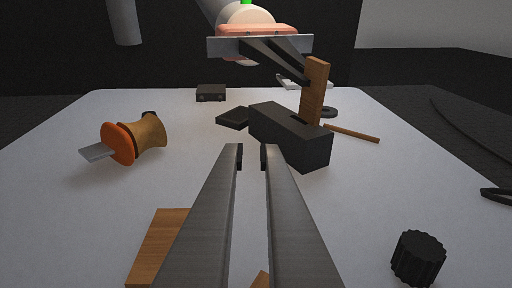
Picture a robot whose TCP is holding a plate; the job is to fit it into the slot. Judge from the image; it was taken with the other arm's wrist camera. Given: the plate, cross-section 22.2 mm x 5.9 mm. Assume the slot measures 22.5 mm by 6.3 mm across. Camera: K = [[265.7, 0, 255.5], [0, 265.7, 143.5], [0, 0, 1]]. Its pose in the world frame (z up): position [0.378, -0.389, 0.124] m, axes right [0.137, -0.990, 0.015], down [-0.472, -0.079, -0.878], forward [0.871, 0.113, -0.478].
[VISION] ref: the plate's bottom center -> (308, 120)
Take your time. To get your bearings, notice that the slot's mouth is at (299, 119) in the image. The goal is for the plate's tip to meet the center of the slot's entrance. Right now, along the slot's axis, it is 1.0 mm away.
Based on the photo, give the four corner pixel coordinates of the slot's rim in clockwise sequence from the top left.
(288, 115), (294, 114), (310, 123), (304, 125)
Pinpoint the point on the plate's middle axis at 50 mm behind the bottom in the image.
(317, 62)
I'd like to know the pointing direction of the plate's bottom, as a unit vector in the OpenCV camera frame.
[-0.04, 0.84, 0.55]
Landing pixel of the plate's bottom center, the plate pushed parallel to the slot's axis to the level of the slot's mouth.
(307, 121)
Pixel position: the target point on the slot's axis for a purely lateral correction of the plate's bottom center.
(299, 118)
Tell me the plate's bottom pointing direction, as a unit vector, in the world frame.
[0.08, 0.03, -1.00]
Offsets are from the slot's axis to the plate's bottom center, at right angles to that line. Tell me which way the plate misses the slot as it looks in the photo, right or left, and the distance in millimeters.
Right, 7.6 millimeters
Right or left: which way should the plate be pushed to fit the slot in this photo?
It should be pushed to the left.
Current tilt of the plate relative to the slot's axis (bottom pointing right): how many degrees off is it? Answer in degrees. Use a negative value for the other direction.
-2
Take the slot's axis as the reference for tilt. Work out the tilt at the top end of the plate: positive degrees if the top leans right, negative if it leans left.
+2°
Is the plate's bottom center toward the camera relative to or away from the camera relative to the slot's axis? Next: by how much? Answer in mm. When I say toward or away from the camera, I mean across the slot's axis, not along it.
Can't tell exactly from this view: probably between 8.0 mm toward and 2.0 mm away. A closer look or another angle would help.
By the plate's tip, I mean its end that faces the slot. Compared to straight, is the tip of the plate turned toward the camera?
No
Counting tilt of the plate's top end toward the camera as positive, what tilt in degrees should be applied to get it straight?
-4°
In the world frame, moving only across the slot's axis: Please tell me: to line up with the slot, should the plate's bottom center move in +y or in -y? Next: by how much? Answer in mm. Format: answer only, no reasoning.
+y, 7.4 mm
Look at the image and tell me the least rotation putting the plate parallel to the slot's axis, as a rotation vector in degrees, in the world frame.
[-2, 4, 0]
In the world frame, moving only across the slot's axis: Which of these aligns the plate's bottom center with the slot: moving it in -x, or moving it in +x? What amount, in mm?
Hard to tell from this view: somewhere between 1.0 mm -x and 9.0 mm +x. I'd look again from closer, or from another side.
